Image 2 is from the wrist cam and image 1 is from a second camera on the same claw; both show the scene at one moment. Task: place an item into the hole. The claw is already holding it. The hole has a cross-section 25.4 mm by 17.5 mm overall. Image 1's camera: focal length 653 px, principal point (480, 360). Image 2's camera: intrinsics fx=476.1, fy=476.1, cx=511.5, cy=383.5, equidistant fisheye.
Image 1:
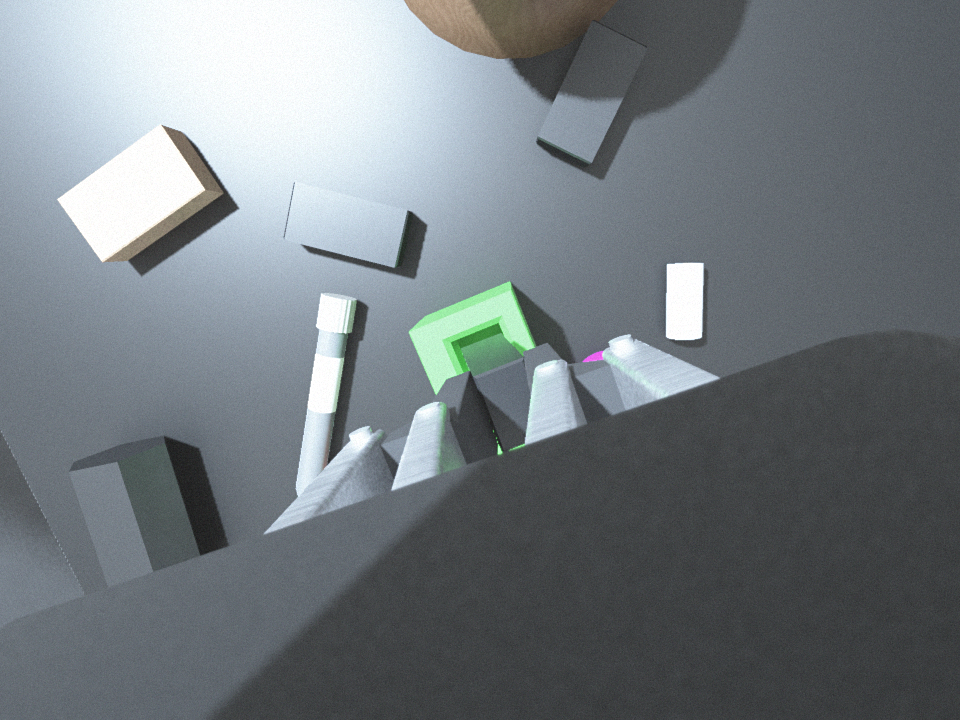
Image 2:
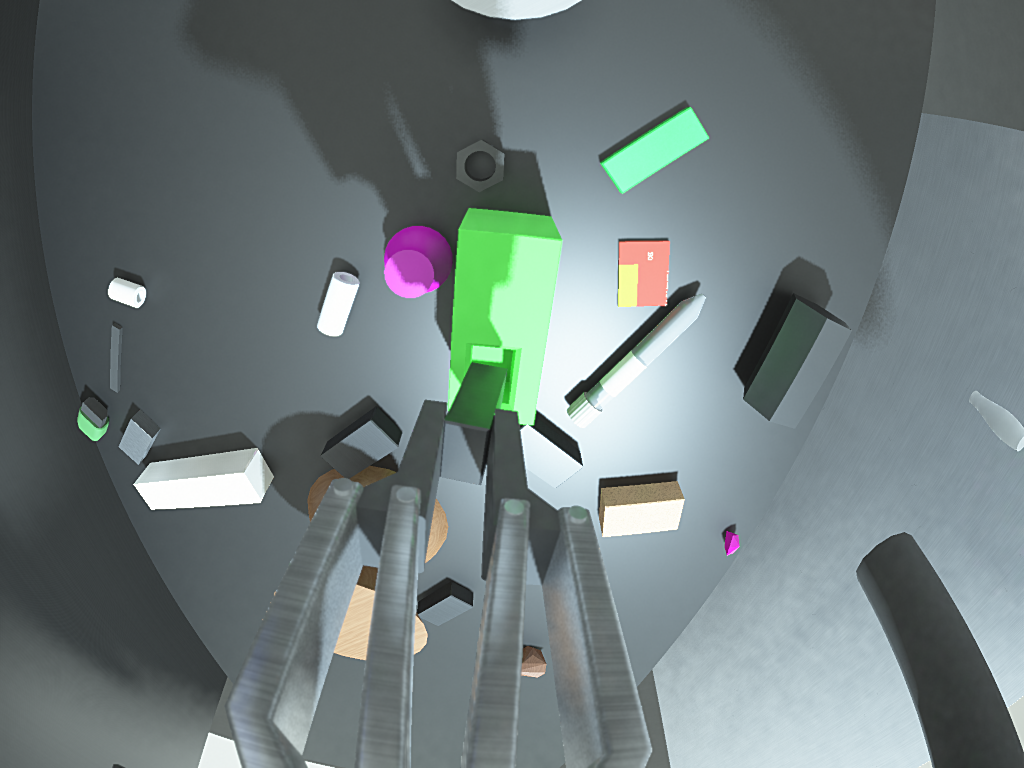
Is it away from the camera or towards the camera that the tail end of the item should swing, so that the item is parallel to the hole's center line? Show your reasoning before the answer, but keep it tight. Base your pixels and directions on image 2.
Tip at (486, 389)
30 mm back along its center line: (471, 431)
If it were straight, that would be at (482, 437)
The difference has a component of 4.5 px towards the camera
At about 2.43 px/mm, that's 4.5 / 2.43 = 1.9 mm
Its tail end leans asin(1.9 / 30) = 4° that way, so its tip points away from the camera
So: Away

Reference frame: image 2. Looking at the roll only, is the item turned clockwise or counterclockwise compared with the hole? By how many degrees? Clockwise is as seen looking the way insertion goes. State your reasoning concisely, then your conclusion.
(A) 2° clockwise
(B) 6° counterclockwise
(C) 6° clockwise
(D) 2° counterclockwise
Across its tip, its midline runs from (470, 386) to (501, 392)
Matched to the hole, that would run from (470, 387) to (502, 392)
So it's rolled about 2° clockwise
So: A

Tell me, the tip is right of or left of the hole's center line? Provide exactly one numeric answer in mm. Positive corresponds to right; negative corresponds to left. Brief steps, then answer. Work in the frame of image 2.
Tip at (486, 389), hole at (490, 378)
Gap along the axis ≈ 8.9 mm
Pushed straight in, it lands at (487, 378)
Its miss has a component of 3.7 px left
Scale that way ≈ 2.51 px/mm
Offset = 3.7 / 2.51 = 1.5 mm
So: -1.5

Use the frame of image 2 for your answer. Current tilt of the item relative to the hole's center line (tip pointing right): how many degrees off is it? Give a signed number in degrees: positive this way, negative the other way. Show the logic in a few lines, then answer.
Tip at (486, 389)
30 mm back along its center line: (471, 431)
If it were straight, that would be at (482, 437)
The difference has a component of 11.6 px left
At about 3.04 px/mm, that's 11.6 / 3.04 = 3.8 mm
Its tail end leans asin(3.8 / 30) = 7° that way, so its tip points right
So: +7

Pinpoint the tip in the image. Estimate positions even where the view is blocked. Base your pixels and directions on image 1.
(492, 371)

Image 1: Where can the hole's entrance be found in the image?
(488, 368)

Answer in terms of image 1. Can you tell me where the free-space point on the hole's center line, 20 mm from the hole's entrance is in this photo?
(487, 380)

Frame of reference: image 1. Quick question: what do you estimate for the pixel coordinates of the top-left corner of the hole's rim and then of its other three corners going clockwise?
(449, 343), (498, 323), (527, 393), (479, 412)

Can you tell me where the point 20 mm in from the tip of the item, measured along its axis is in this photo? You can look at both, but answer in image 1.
(500, 385)

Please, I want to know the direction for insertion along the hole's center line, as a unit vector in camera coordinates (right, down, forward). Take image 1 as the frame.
[0.04, -0.18, 0.98]

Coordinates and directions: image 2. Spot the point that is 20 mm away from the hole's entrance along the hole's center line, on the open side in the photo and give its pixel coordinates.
(488, 405)

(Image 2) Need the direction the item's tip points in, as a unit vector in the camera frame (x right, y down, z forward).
[0.12, -0.44, 0.89]

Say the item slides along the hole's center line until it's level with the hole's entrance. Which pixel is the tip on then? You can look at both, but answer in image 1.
(492, 366)

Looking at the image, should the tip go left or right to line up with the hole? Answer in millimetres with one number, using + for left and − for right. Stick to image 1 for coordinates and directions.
+1.3
